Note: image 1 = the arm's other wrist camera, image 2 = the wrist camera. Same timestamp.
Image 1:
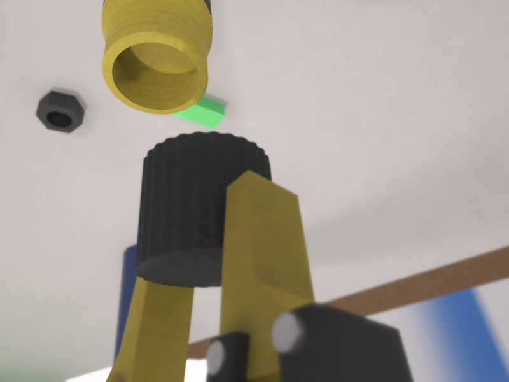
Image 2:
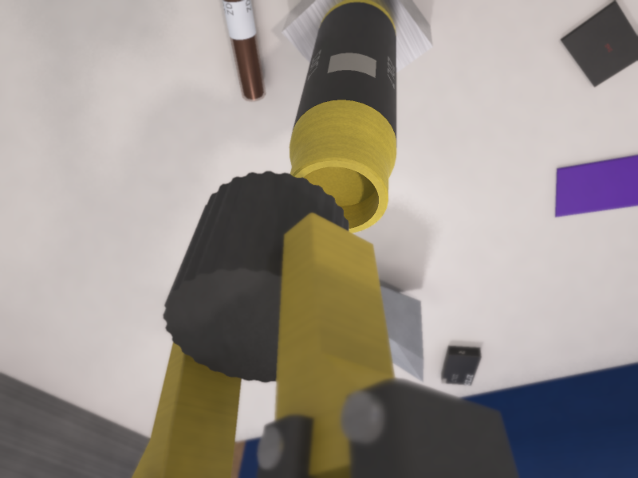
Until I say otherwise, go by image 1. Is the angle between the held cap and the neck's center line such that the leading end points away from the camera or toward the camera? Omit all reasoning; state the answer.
toward
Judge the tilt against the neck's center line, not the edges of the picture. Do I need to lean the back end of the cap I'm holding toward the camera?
Yes.
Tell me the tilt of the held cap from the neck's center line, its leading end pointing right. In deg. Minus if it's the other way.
1
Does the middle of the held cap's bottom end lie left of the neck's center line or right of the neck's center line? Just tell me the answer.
right
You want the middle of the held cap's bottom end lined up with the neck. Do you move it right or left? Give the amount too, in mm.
13.8 mm left
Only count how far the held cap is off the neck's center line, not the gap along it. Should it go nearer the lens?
Yes
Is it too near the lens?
No
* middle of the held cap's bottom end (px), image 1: (207, 168)
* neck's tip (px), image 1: (156, 79)
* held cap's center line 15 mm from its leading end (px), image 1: (208, 219)
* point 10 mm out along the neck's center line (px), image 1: (155, 104)
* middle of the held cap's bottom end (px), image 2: (276, 233)
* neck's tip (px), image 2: (336, 200)
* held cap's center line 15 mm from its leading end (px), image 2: (266, 280)
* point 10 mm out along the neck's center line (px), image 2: (333, 225)
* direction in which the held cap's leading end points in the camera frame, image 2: [0.07, -0.66, 0.74]
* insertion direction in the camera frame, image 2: [0.11, -0.73, 0.68]
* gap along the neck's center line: 24.8 mm
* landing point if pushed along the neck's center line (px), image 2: (292, 166)
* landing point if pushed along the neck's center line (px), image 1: (204, 104)
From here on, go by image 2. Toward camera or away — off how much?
9.1 mm toward the camera.
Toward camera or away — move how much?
9.1 mm away from the camera.
